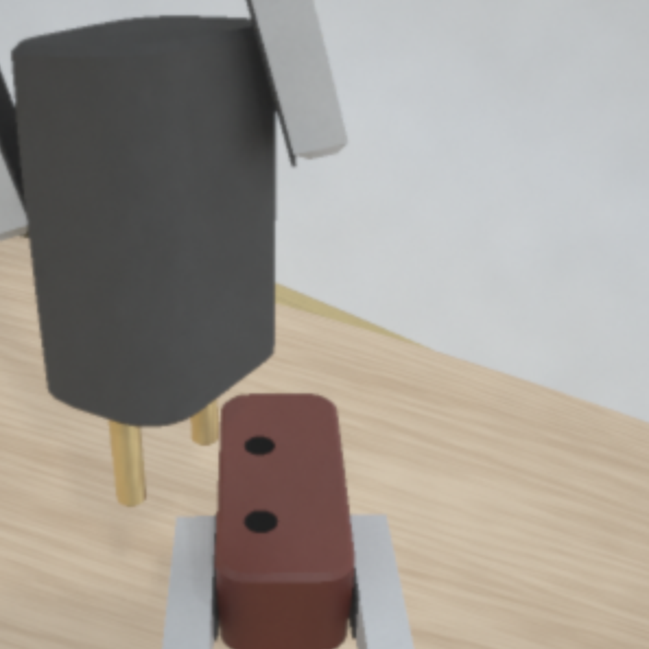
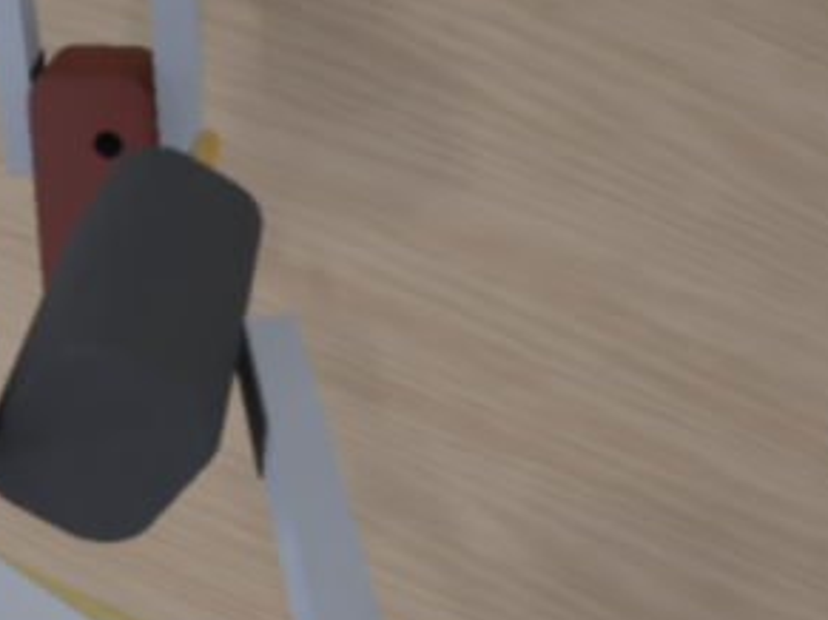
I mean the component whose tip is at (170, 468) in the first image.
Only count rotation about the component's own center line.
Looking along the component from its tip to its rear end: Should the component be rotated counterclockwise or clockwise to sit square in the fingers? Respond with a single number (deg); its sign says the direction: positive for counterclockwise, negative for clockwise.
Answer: -28.9
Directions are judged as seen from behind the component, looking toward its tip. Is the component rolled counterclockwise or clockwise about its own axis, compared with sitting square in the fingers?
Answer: clockwise
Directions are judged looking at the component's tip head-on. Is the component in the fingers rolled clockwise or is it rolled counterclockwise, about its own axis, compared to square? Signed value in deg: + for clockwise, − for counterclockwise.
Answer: -28.9
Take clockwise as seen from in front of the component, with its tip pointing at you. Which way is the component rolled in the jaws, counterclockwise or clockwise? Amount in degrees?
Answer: counterclockwise, 28.9 deg
